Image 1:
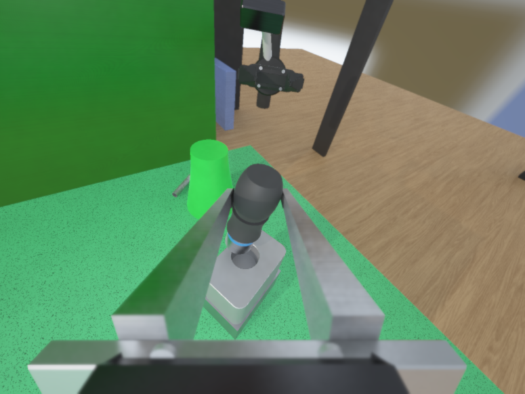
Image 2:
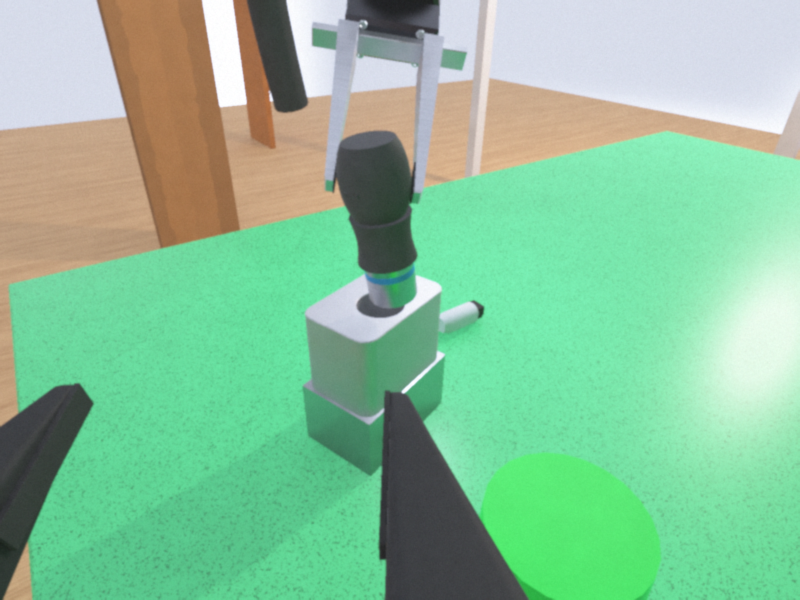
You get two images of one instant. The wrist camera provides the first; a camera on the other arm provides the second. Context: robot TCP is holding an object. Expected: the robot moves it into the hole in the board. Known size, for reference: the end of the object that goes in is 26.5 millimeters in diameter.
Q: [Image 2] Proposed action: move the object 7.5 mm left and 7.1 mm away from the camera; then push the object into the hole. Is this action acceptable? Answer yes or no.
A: No. Swing the object's top 9° right and 2° away from the camera, pivoting on its tip. Then make that move, and slide it straight in.
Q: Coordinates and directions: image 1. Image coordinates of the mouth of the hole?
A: (245, 255)
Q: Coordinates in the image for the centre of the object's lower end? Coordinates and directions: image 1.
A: (238, 242)
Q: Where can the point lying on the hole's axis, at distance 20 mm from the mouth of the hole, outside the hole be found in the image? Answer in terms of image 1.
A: (247, 244)
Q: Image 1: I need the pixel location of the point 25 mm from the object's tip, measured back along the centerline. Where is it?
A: (244, 226)
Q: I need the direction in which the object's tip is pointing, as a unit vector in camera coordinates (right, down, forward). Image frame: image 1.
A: [-0.28, 0.71, 0.65]
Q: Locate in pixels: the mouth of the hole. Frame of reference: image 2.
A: (380, 304)
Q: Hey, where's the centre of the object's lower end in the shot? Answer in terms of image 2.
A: (393, 294)
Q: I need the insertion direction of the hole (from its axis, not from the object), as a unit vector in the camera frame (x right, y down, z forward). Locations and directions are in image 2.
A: [-0.01, 0.85, 0.52]
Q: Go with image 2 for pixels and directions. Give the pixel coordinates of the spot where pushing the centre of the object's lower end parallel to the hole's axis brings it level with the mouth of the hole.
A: (393, 311)
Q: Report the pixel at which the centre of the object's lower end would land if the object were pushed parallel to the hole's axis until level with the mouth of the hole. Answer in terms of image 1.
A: (238, 247)
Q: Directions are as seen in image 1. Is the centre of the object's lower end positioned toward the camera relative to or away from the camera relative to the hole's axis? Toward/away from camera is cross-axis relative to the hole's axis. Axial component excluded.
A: away
